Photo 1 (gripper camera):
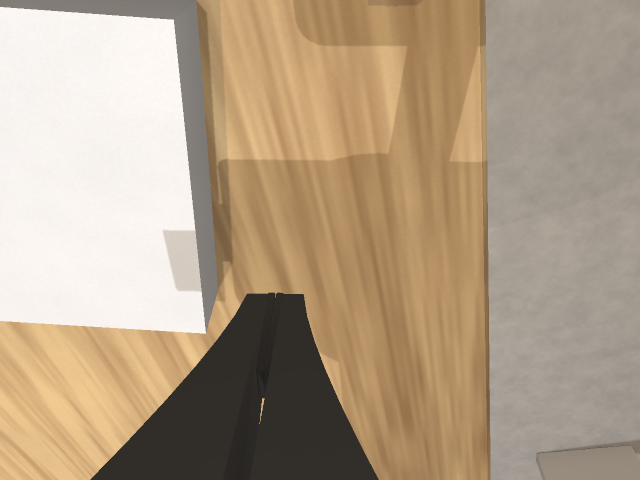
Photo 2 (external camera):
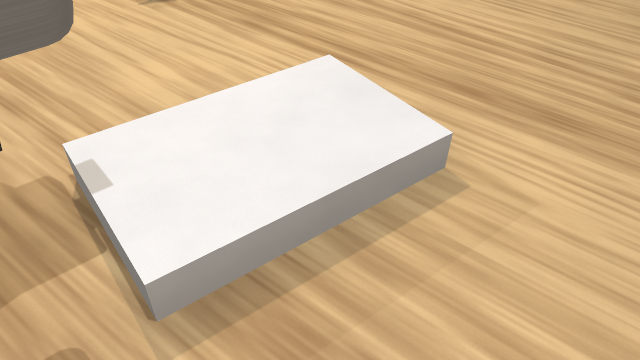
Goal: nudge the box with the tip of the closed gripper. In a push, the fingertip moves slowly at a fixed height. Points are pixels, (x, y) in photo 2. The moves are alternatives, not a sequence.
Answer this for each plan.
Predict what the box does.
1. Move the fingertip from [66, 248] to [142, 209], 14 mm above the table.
It slides along with almost no turn.
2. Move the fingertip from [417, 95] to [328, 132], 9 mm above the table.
It slides along with almost no turn.
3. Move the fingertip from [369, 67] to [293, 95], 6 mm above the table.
It slides, and turns counterclockwise by about 10° (seen from above).
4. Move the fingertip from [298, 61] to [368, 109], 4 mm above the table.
It slides, and turns clockwise by about 20° (seen from above).
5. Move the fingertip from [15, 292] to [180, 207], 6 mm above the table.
It slides along with almost no turn.
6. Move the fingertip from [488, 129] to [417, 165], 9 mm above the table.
It slides, and turns clockwise by about 10° (seen from above).
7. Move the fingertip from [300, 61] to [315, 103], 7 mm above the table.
It slides, and turns clockwise by about 15° (seen from above).
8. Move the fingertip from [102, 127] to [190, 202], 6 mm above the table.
It slides, and turns counterclockwise by about 30° (seen from above).
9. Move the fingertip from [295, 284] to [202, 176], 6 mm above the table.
It slides, and turns clockwise by about 30° (seen from above).
